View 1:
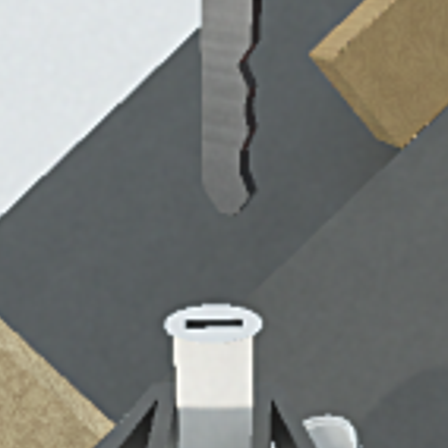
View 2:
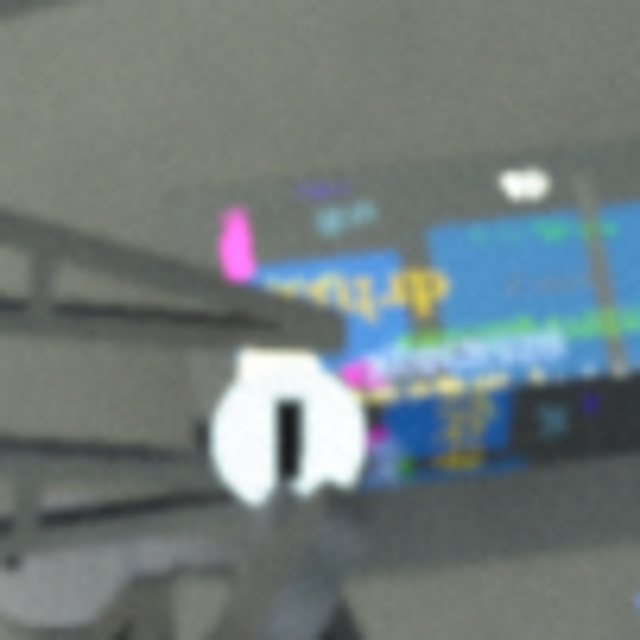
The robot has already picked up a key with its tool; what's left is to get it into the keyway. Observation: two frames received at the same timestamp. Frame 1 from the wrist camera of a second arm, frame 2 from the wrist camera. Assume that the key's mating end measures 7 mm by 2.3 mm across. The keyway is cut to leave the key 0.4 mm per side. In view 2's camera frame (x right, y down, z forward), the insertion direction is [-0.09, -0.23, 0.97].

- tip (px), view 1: x=231, y=210
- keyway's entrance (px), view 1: x=213, y=323
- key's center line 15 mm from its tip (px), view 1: x=231, y=97
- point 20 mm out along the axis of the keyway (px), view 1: x=210, y=180
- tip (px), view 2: x=269, y=509
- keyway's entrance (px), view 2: x=288, y=438
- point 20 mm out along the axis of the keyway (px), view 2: x=300, y=489
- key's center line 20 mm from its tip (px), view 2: x=259, y=574
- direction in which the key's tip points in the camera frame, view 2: [-0.01, -0.24, 0.97]
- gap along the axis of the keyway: 17 mm
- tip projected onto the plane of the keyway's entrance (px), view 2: x=261, y=465
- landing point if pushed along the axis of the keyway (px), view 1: x=232, y=330
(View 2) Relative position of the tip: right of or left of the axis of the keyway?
left
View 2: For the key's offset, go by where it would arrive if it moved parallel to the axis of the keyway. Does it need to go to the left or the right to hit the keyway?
right
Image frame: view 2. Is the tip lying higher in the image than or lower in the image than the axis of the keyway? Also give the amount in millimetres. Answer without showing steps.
2 mm lower
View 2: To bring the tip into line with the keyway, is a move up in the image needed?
yes
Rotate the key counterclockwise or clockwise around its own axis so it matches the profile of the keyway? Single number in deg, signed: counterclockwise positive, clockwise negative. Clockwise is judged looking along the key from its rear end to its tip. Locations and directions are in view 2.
32
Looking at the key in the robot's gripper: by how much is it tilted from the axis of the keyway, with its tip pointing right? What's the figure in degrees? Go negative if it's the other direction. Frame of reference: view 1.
-1
